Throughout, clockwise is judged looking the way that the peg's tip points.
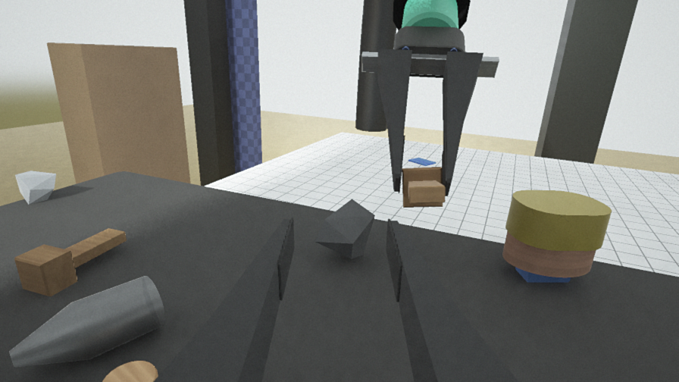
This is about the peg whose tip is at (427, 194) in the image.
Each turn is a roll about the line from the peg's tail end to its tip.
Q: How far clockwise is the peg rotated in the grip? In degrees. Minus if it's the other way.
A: 7
